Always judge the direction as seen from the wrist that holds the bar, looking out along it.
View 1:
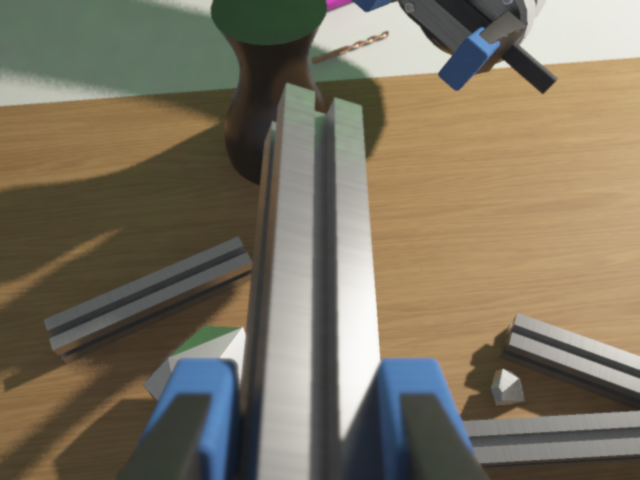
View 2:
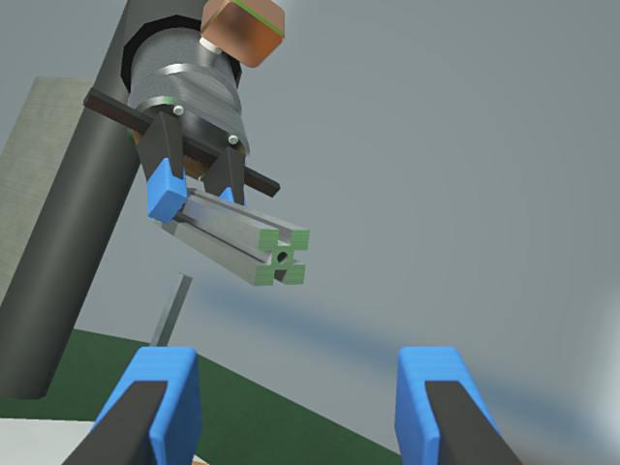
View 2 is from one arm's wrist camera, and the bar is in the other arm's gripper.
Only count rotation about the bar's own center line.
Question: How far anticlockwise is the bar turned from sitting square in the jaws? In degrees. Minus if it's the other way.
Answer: -20
